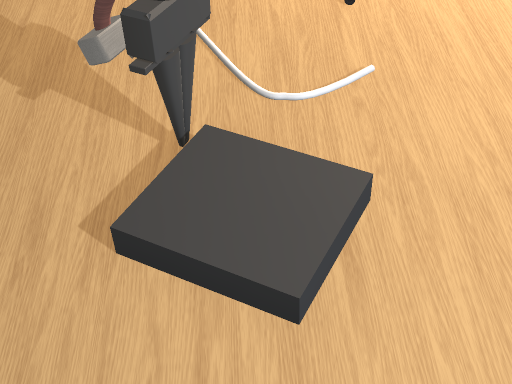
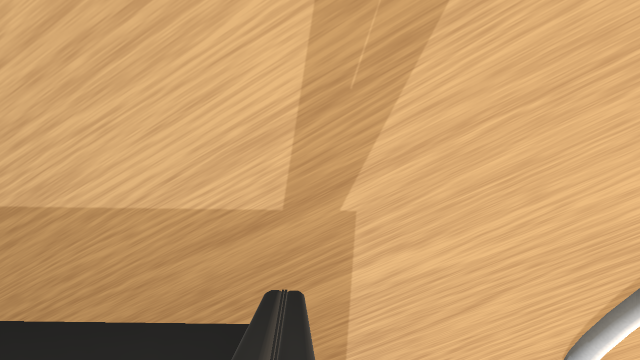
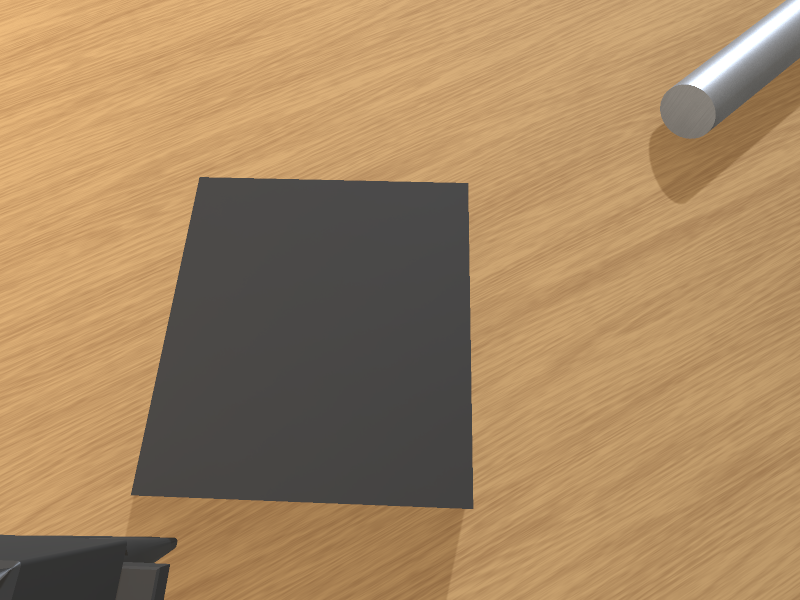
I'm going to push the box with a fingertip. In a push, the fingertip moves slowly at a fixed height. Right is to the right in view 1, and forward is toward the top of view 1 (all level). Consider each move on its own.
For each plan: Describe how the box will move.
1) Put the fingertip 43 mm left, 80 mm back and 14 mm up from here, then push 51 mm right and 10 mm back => It slides along with almost no turn.
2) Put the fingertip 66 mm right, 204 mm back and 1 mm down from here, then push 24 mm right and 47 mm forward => It slides, and turns counterclockwise by about 15° (seen from above).
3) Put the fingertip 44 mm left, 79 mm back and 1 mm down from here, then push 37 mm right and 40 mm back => It slides, and turns counterclockwise by about 15° (seen from above).
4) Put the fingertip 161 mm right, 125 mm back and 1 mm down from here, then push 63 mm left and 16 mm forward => It slides along with almost no turn.
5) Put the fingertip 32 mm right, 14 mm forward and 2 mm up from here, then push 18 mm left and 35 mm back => It slides, and turns counterclockwise by about 10° (seen from above).
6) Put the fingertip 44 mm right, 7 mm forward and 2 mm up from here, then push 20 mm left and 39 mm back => It slides, and turns counterclockwise by about 15° (seen from above).
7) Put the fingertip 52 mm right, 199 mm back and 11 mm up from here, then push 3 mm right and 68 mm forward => It slides along with almost no turn.
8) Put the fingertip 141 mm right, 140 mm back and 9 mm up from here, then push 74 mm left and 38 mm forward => It slides along with almost no turn.
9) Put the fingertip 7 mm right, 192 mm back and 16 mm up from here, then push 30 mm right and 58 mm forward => It slides along with almost no turn.
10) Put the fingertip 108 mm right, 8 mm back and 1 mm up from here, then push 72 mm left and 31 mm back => It slides, and turns counterclockwise by about 20° (seen from above).
